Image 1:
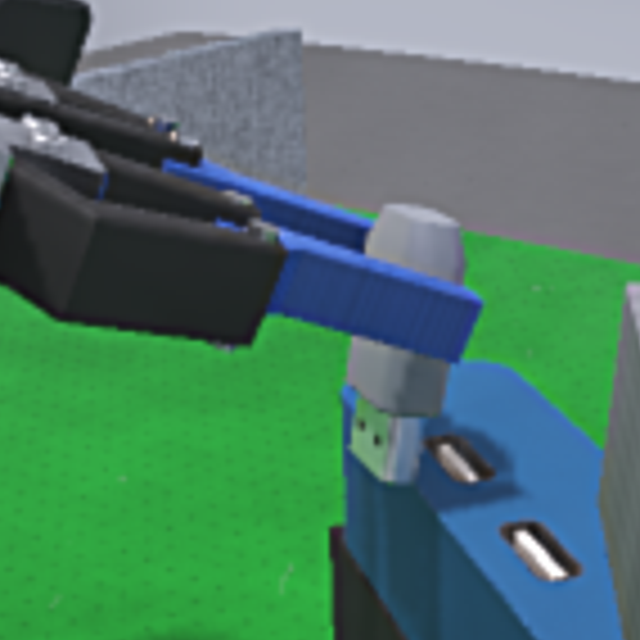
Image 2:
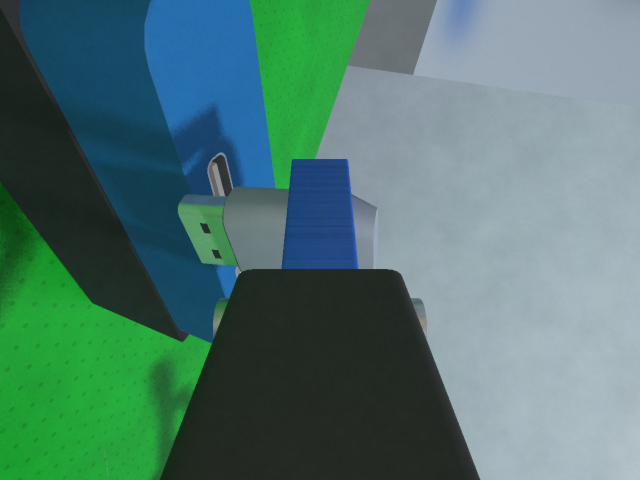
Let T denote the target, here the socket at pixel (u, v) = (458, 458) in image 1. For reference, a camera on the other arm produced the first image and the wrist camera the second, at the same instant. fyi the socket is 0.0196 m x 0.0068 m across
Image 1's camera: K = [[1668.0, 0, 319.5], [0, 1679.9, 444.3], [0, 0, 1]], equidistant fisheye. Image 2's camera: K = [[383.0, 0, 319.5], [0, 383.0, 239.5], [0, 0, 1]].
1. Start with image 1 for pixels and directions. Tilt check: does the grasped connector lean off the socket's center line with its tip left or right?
Left
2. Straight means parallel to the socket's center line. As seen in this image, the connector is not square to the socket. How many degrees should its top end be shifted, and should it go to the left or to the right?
10 degrees, to the left
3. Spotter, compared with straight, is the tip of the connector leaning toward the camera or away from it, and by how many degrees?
Toward the camera, 8°
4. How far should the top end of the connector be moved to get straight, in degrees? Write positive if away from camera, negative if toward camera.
-8°
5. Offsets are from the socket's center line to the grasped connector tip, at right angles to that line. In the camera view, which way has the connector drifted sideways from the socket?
To the left
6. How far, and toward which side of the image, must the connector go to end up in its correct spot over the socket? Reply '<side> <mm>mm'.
right 13mm
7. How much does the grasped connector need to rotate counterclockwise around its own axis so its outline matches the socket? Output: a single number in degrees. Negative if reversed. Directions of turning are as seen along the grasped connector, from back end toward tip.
-1
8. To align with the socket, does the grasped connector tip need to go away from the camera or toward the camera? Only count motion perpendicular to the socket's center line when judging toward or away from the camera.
Away
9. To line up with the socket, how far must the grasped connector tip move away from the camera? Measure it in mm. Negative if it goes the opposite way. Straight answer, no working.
6
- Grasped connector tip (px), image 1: [381, 465]
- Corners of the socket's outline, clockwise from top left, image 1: [421, 439], [457, 434], [497, 477], [459, 483]
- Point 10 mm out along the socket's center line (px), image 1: [458, 403]
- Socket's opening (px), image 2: [223, 190]
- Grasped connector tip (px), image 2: [195, 230]
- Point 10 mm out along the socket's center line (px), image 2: [256, 199]
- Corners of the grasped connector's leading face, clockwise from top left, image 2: [187, 190], [212, 248], [202, 266], [174, 208]
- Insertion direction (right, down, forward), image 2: [-0.91, -0.27, 0.30]
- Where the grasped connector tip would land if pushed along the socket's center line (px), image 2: [191, 229]
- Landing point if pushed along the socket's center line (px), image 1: [381, 472]
